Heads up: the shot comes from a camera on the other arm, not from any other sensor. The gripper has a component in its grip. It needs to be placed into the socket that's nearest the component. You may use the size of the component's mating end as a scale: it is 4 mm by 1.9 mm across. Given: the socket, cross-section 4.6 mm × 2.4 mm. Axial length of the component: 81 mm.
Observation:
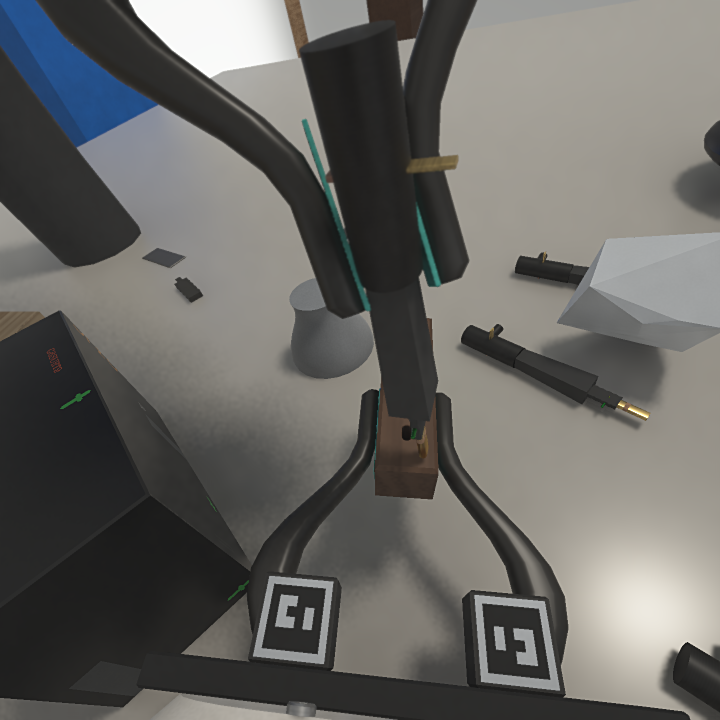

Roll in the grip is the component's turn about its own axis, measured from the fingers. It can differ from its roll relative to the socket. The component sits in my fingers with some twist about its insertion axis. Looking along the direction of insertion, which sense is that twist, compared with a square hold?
Clockwise
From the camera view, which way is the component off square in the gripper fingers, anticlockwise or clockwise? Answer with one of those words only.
clockwise
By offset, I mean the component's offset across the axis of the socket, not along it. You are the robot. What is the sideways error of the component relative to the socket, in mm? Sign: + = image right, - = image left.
+4.9 mm
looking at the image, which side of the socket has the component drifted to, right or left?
right
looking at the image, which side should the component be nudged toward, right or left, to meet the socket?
left
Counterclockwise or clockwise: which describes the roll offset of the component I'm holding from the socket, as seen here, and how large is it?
Clockwise, 12°.
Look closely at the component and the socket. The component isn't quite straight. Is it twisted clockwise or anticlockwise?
clockwise
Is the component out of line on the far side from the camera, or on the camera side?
On the camera side, 5.8 mm.
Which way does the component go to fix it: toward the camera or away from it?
Away from the camera, 5.8 mm.
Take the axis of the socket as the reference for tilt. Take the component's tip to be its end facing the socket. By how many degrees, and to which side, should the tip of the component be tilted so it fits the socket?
10° to the left
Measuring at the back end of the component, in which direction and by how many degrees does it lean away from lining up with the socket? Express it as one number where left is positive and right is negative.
+10°
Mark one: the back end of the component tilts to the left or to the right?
left
